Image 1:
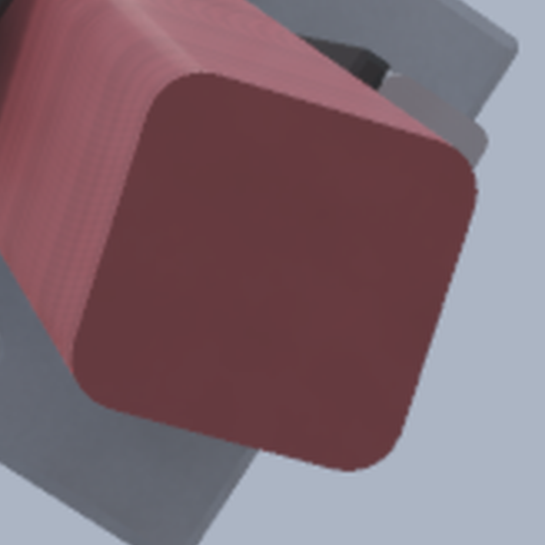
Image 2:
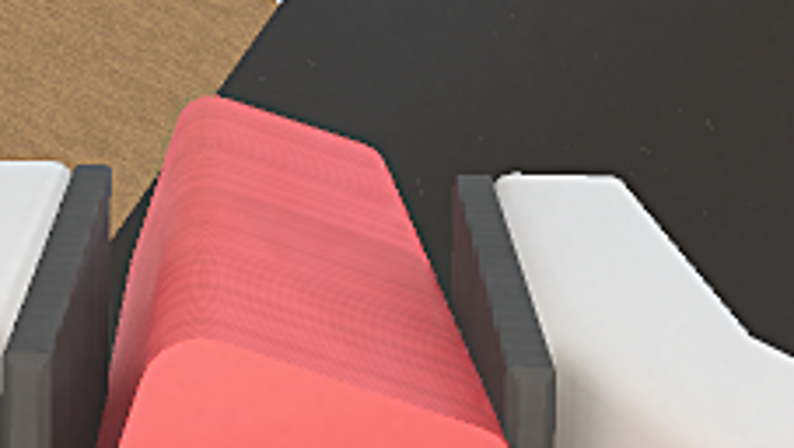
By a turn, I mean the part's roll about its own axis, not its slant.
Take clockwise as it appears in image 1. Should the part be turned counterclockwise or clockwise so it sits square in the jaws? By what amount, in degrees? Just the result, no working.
17.0° clockwise
